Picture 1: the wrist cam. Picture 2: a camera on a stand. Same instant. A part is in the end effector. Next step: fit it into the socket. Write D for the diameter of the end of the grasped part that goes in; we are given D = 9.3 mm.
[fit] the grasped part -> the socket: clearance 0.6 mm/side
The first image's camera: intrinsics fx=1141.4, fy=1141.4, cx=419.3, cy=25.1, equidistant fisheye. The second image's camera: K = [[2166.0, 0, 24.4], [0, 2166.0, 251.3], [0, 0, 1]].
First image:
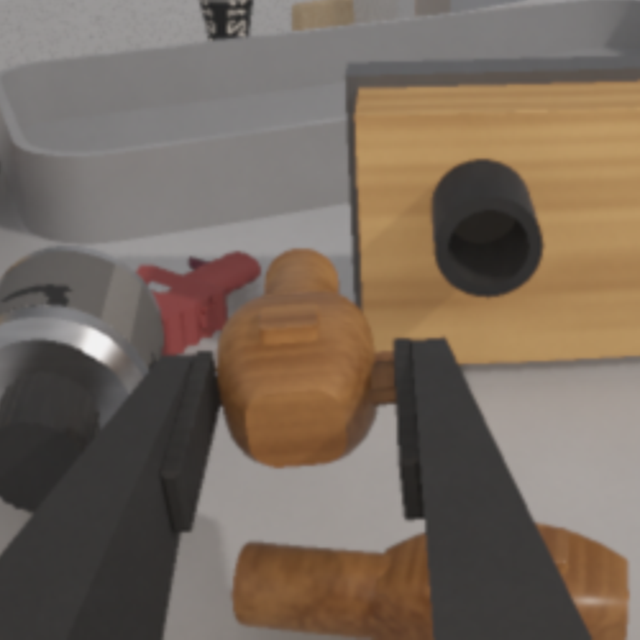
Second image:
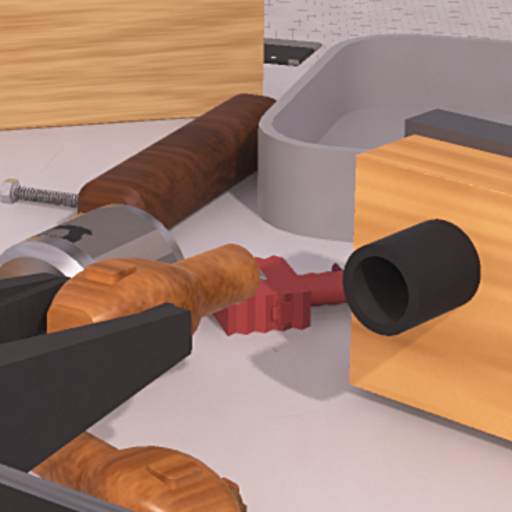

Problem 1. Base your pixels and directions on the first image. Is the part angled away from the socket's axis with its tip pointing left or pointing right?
left

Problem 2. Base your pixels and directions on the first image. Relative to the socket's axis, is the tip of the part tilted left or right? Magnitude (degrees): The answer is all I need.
left, 4°

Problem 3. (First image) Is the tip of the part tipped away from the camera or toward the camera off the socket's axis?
away

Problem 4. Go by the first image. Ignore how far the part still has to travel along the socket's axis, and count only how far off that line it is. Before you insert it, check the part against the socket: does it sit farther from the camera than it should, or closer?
Farther

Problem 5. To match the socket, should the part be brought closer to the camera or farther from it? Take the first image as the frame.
Closer
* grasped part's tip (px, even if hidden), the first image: [301, 280]
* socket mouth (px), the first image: [488, 248]
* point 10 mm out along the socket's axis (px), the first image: [494, 279]
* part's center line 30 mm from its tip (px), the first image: [297, 387]
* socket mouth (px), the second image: [380, 290]
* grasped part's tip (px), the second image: [237, 271]
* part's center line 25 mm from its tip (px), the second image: [134, 310]
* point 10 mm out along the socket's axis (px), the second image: [337, 308]
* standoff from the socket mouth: 5.0 mm
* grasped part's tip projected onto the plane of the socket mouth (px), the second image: [258, 263]
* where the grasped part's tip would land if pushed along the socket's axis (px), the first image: [304, 265]

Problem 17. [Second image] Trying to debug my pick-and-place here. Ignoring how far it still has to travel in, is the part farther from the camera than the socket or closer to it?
Farther

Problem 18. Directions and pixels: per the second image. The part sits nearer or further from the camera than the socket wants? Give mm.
Further, 21.4 mm.
